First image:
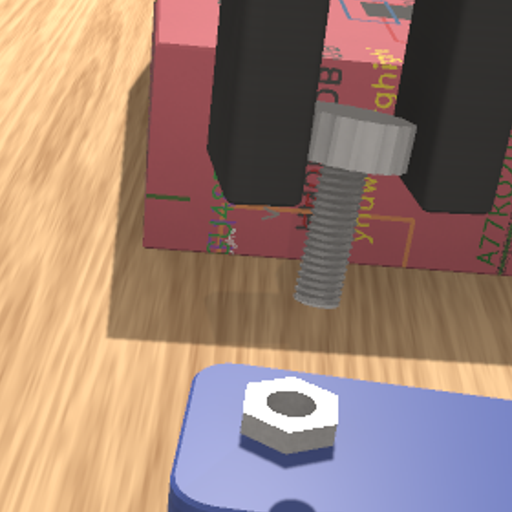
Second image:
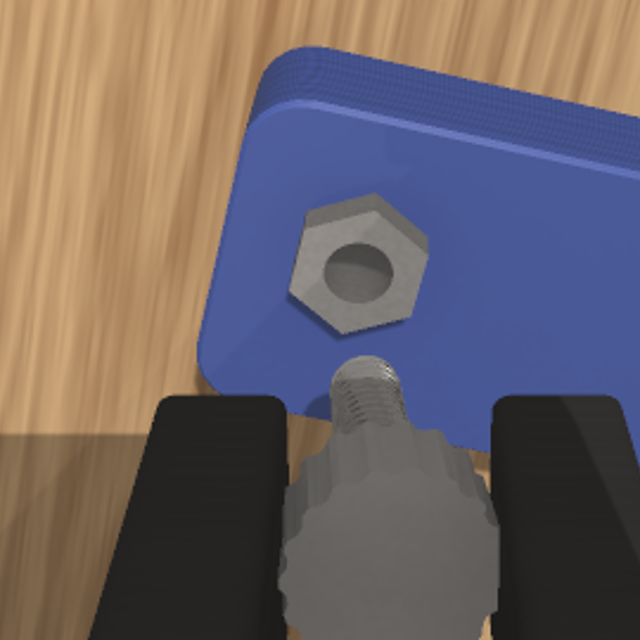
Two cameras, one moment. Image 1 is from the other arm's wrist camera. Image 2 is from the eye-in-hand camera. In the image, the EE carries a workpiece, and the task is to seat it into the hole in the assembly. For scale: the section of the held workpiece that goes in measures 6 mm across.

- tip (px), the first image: [316, 301]
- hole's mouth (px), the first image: [291, 403]
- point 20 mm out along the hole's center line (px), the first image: [312, 263]
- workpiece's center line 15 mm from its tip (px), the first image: [341, 179]
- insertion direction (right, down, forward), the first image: [-0.11, 0.82, 0.56]
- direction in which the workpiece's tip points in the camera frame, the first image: [-0.18, 0.90, 0.39]
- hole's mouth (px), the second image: [358, 273]
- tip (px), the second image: [364, 387]
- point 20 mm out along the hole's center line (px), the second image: [351, 420]
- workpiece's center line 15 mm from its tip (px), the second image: [382, 499]
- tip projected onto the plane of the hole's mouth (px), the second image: [368, 279]
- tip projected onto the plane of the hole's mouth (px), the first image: [299, 406]
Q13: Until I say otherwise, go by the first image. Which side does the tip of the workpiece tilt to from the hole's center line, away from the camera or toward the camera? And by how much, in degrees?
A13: 11 degrees toward
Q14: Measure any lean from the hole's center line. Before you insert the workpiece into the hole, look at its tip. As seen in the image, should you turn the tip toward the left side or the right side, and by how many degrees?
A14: The right side, 3 degrees
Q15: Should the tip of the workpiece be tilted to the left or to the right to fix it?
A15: The tip should be tilted to the right.
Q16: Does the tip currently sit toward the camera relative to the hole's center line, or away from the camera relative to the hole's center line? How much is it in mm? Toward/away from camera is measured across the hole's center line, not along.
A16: 0.4 mm toward
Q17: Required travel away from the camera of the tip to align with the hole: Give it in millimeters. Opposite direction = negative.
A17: 0.4
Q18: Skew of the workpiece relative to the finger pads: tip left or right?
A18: left
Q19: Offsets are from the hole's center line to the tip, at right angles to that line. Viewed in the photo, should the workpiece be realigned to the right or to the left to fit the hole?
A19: Left
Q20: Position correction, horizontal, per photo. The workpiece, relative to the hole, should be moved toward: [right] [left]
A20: Left
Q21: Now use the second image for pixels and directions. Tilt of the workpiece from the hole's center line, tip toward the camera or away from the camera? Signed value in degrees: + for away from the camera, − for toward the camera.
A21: 10
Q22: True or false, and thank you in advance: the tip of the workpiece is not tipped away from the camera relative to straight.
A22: False
